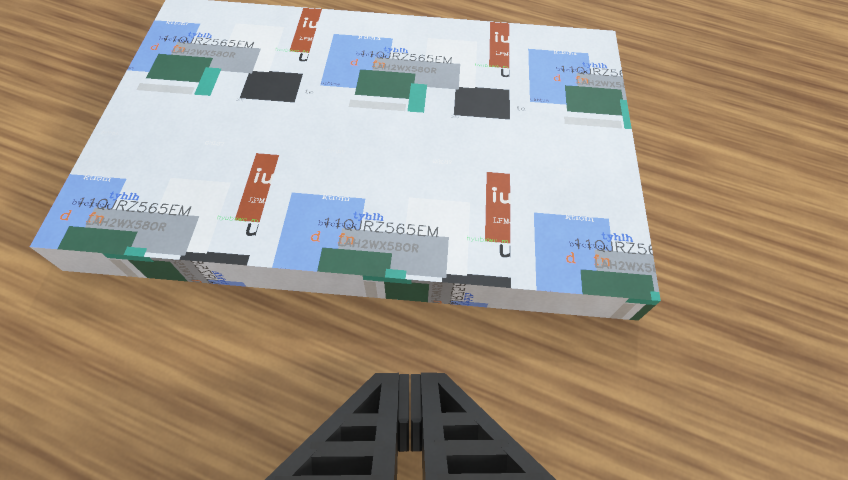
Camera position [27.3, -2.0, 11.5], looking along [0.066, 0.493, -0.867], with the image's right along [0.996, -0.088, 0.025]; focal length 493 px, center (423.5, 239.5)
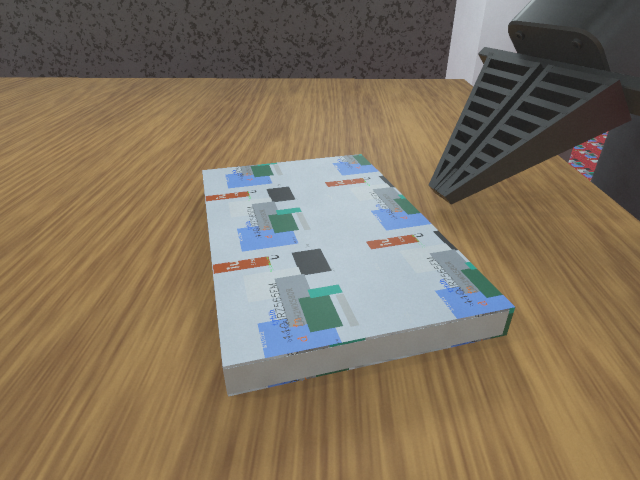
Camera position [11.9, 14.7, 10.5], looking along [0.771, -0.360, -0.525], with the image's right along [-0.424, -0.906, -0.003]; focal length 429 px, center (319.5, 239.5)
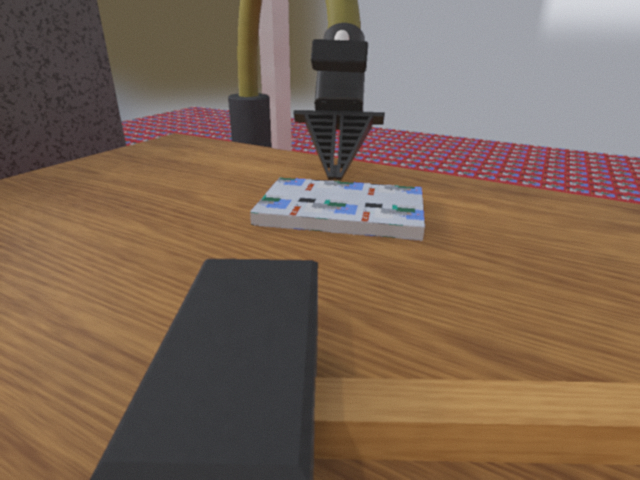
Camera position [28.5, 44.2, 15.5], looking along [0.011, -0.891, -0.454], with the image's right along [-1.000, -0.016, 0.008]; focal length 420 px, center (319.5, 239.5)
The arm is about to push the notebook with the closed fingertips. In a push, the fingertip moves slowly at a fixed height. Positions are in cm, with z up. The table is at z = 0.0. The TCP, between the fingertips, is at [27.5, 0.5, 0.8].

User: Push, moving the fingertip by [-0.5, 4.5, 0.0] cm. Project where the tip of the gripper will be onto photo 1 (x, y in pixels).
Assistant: [377, 212]

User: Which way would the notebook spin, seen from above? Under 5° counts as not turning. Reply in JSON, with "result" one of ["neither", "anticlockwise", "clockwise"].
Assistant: {"result": "neither"}
